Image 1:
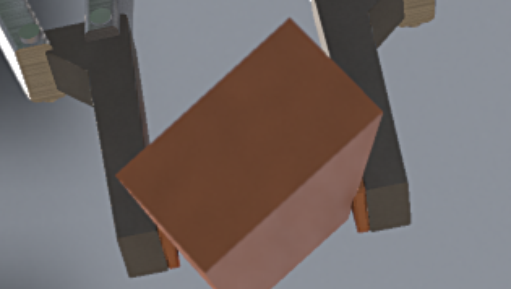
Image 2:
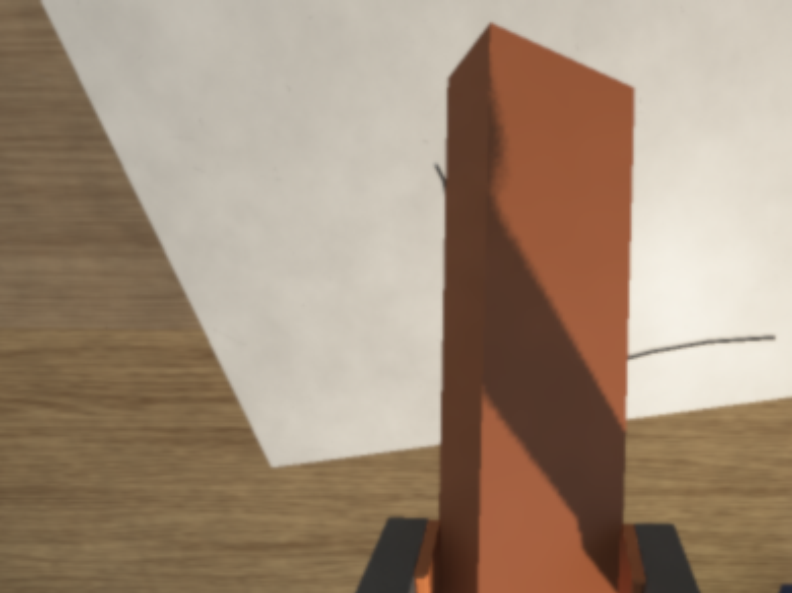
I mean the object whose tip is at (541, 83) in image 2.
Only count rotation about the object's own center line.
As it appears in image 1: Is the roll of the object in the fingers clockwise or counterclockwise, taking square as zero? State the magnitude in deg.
counterclockwise, 31 degrees
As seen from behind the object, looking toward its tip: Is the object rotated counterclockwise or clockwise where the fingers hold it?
clockwise
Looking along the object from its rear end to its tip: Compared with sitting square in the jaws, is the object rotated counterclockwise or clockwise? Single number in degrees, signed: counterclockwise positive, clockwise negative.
-31
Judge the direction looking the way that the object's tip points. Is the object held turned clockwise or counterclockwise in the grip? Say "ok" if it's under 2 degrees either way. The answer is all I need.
clockwise
